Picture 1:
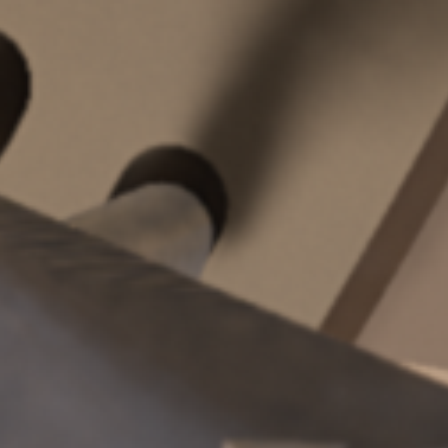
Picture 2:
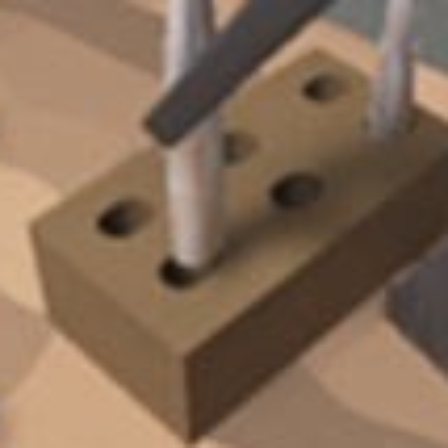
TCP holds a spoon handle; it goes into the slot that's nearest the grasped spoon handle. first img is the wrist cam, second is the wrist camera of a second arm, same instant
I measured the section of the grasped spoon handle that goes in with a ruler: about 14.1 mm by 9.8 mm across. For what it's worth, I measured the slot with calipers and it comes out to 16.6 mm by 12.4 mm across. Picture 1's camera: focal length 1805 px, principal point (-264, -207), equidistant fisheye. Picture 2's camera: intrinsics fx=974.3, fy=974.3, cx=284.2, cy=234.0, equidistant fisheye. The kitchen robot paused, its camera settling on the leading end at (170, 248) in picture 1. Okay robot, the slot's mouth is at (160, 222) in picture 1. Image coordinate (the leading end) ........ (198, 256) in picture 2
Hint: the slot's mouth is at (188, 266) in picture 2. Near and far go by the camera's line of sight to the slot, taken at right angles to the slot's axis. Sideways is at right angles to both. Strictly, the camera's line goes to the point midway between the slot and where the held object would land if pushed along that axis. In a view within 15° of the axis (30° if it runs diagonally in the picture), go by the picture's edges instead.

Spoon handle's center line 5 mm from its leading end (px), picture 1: (151, 257)
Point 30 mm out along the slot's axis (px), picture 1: (38, 277)
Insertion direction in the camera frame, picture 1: [0.55, 0.05, 0.83]
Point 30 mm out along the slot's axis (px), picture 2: (184, 177)
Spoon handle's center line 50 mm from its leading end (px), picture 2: (193, 91)
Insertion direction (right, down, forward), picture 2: [-0.04, 0.70, 0.72]
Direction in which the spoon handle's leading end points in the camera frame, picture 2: [-0.04, 0.70, 0.72]
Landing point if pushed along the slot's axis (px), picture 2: (199, 273)
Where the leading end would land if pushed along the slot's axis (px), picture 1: (191, 237)
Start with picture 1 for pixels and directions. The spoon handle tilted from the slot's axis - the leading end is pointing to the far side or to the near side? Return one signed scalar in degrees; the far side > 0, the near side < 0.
0
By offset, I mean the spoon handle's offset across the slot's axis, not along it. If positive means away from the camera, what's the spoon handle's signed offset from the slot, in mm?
-2 mm
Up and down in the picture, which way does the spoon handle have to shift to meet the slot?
Up
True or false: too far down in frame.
True
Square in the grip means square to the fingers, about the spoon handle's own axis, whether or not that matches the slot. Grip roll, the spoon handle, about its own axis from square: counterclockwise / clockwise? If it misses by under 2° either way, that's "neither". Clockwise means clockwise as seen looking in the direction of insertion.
Clockwise
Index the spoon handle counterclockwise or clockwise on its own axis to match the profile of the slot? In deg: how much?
Clockwise, 10°
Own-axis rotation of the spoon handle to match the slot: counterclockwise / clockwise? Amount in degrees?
Clockwise, 10°
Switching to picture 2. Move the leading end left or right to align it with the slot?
Left
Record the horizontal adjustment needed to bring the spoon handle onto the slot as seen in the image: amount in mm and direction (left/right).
3 mm left
